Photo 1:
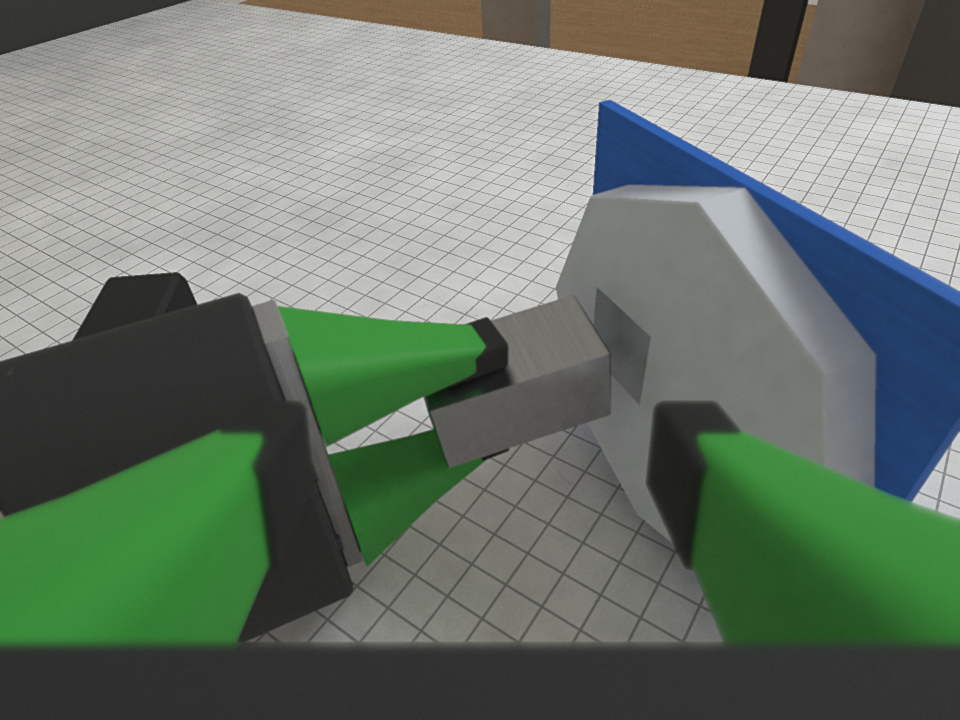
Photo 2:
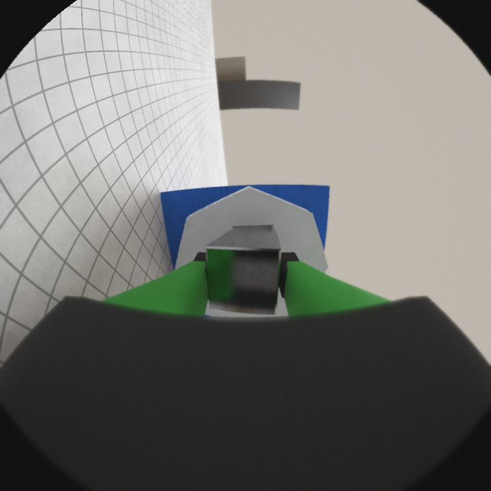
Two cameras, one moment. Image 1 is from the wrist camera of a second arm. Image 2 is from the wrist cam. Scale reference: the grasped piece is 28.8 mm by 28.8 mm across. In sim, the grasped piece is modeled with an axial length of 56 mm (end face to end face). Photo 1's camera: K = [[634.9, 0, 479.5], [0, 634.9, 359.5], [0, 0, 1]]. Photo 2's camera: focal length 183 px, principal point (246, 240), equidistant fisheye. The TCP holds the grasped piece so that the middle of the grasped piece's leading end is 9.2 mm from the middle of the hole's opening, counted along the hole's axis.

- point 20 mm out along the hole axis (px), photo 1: (565, 365)
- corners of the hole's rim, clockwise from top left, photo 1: (596, 286), (650, 336), (639, 405), (591, 353)
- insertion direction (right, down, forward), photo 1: [0.91, -0.32, 0.28]
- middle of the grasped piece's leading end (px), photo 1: (593, 354)
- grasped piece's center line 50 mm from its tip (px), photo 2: (244, 277)
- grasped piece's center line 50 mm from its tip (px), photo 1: (446, 401)
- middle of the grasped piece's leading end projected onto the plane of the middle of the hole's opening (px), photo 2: (253, 244)
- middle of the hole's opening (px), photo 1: (618, 345)
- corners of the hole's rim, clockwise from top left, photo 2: (232, 226), (273, 224), (273, 261), (234, 263)
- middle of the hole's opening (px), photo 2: (253, 244)
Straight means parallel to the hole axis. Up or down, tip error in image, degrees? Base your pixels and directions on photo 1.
Down 3°
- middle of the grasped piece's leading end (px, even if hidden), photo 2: (254, 249)
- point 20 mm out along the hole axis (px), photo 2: (254, 256)
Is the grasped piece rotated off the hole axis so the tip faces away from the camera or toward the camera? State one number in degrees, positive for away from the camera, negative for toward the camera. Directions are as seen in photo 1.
-12
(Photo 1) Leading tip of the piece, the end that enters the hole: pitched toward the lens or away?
Toward the lens
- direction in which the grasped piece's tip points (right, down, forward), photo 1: [0.95, -0.30, 0.08]
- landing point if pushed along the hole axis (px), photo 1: (617, 345)
